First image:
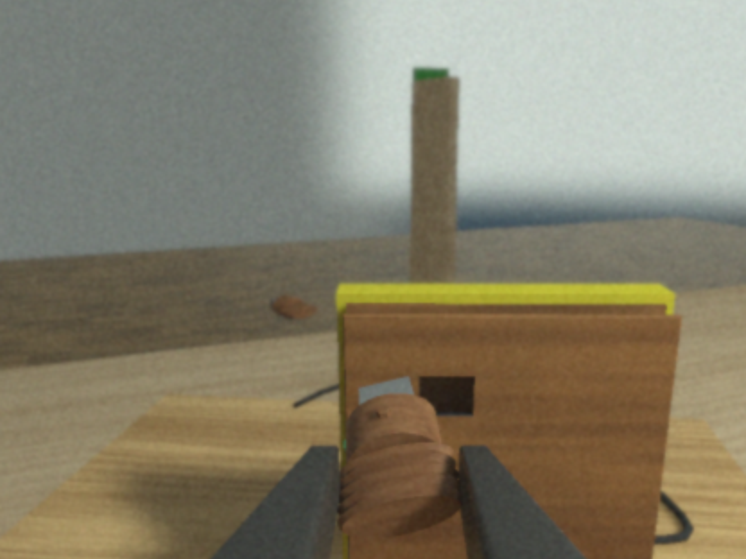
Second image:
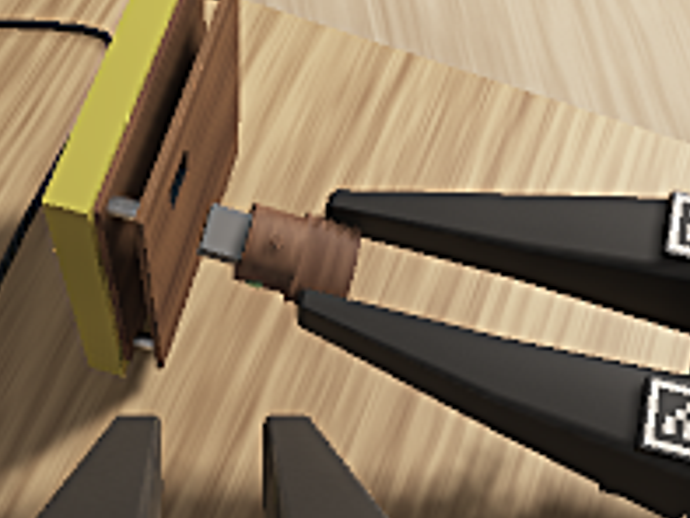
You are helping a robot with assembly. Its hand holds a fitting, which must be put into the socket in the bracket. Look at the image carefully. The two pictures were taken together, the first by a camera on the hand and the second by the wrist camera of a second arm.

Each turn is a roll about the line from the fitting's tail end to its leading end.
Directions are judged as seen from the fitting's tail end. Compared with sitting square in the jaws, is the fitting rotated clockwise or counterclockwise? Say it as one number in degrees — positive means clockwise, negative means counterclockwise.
-13.3
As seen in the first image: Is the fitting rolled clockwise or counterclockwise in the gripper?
Counterclockwise
